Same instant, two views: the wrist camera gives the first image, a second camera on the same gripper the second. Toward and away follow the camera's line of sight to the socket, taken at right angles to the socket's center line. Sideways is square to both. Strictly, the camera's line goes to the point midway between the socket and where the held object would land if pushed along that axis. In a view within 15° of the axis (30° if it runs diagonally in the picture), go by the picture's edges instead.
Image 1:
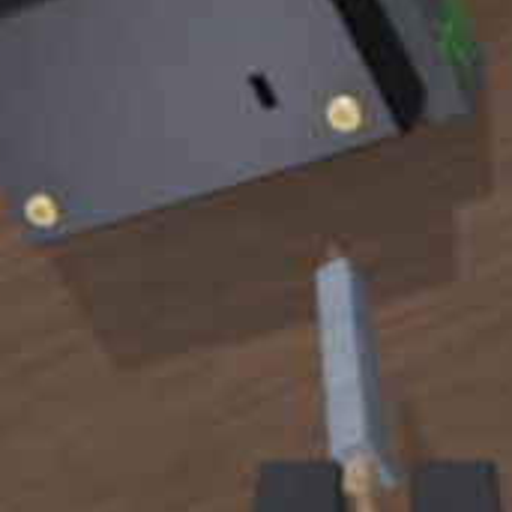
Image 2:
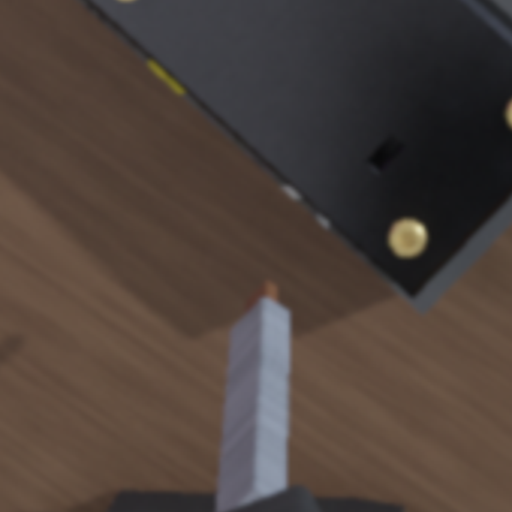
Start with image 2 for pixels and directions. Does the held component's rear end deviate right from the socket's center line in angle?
Yes

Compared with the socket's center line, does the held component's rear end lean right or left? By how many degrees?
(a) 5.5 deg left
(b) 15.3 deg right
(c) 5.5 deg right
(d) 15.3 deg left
b

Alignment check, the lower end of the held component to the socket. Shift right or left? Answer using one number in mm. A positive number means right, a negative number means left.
5.2

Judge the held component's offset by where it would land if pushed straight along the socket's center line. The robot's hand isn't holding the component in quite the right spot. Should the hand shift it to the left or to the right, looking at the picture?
It should shift it to the right.

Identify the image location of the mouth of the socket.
(385, 153)

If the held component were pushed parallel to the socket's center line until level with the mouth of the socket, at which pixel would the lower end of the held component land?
(267, 284)

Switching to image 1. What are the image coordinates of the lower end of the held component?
(340, 256)

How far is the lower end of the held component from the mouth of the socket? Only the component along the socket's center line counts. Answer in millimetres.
3.1 mm

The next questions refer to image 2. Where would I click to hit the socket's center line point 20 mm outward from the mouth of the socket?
(362, 205)

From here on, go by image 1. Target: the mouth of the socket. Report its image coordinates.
(263, 91)

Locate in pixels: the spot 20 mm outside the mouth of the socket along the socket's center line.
(202, 190)

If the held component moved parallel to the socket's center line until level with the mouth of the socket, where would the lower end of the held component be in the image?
(347, 240)

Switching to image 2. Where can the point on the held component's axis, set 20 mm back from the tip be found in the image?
(255, 415)

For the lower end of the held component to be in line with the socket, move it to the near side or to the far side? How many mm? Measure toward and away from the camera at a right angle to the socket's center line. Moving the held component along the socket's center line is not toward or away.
20.5 mm to the near side

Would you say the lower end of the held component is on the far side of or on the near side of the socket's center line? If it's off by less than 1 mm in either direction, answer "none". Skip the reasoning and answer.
Far side

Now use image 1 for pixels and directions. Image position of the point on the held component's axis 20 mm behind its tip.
(352, 371)

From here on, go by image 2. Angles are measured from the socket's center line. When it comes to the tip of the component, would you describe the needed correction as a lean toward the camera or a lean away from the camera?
Away

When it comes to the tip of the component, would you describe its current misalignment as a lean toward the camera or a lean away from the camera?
Toward

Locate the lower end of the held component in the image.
(261, 293)
